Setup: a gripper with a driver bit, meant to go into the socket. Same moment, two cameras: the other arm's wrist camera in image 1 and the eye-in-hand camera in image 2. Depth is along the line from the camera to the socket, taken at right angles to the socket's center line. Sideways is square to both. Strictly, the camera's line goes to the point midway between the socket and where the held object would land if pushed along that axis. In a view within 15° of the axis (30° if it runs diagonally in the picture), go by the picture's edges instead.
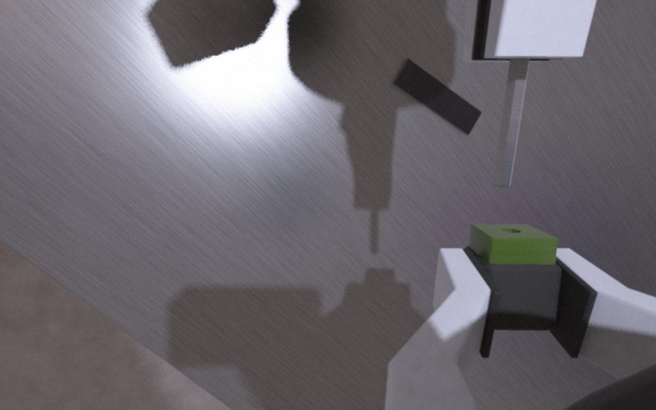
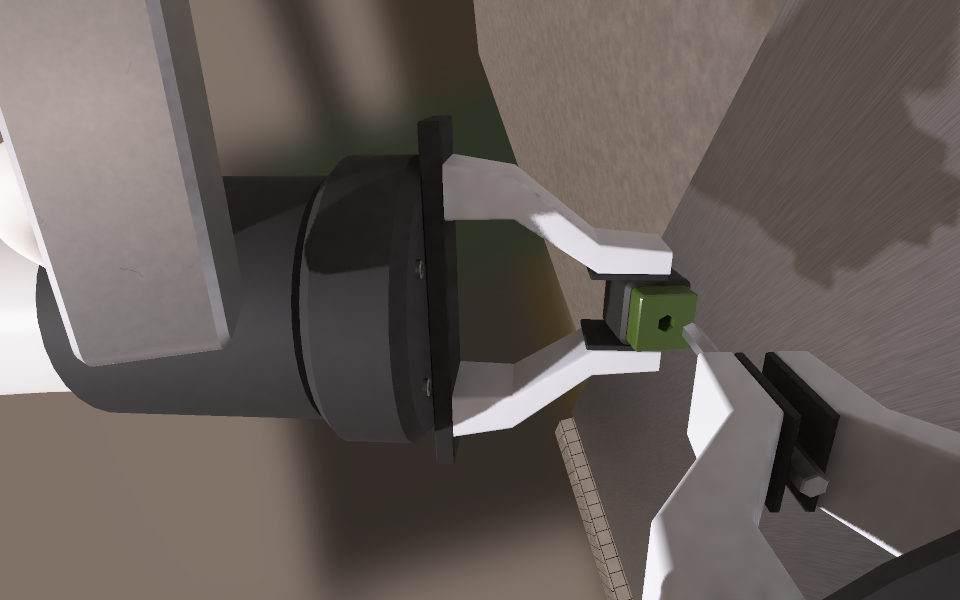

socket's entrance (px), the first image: (511, 230)
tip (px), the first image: (501, 185)
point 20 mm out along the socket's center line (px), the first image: (518, 154)
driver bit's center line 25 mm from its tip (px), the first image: (516, 84)
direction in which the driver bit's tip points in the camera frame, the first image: [0.00, 0.95, 0.30]
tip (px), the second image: (690, 330)
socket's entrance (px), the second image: (666, 323)
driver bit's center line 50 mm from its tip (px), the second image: (798, 465)
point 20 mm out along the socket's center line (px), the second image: (703, 359)
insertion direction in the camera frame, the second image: [-0.11, -0.37, 0.92]
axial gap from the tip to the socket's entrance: 11.9 mm
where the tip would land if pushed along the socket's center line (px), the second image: (669, 311)
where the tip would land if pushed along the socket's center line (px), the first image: (497, 230)
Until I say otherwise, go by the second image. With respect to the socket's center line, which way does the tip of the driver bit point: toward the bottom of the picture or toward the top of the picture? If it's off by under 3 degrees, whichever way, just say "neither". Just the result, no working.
up
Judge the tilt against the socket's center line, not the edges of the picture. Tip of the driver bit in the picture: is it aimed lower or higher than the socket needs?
higher
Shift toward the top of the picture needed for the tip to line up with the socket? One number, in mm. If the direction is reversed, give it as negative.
-2.7
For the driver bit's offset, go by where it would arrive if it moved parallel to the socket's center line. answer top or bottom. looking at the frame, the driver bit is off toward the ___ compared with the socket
top
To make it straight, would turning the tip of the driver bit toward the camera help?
Yes
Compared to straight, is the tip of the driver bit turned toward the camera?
No
